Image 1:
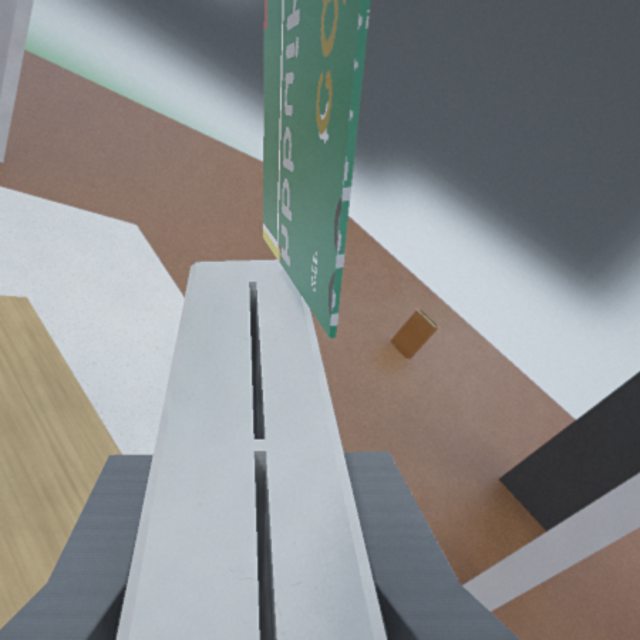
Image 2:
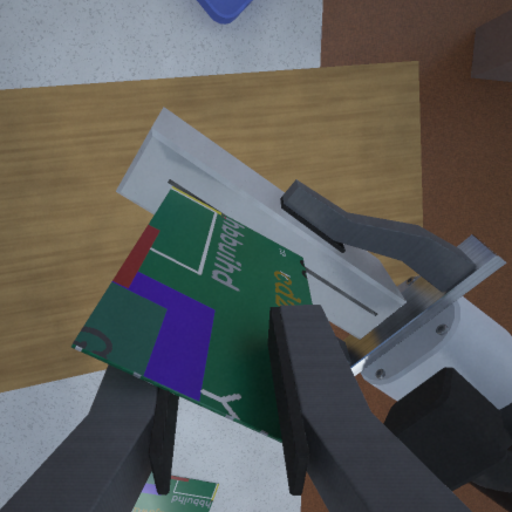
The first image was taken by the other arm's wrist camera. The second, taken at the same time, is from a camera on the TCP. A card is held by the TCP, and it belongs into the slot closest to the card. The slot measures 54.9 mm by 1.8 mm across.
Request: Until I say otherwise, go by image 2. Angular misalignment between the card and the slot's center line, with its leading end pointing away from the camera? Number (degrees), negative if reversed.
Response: +4
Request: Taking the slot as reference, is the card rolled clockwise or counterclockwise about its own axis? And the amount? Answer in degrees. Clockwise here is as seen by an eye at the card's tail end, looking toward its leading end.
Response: Counterclockwise, 7°
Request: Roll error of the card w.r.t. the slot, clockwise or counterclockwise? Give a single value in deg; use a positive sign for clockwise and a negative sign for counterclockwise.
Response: -7
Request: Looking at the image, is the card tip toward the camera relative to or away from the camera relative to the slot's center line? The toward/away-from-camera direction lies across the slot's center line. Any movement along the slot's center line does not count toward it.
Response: Toward
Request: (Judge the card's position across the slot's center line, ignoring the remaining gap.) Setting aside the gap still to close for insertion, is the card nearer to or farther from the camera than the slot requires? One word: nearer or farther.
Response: nearer
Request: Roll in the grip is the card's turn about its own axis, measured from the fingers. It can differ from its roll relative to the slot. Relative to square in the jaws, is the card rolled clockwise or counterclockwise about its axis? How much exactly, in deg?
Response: Clockwise, 30°
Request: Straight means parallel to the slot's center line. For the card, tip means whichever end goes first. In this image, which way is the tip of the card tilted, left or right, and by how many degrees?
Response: Right, 5 degrees
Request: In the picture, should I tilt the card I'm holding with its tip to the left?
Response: Yes
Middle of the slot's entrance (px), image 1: [255, 342]
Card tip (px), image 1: [289, 274]
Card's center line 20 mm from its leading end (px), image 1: [294, 139]
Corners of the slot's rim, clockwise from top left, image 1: [249, 283], [256, 282], [265, 436], [253, 436]
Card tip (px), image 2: [239, 223]
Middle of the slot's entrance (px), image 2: [228, 219]
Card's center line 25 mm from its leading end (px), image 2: [235, 254]
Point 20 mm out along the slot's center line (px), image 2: [229, 243]
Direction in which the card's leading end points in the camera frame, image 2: [0.12, -0.52, 0.84]
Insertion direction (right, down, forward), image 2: [0.03, -0.58, 0.82]
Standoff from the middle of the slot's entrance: 1.35 cm
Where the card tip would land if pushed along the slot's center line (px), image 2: [237, 208]
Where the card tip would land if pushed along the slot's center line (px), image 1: [286, 343]
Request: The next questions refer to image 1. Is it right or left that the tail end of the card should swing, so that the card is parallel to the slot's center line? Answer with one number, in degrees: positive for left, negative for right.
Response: 0
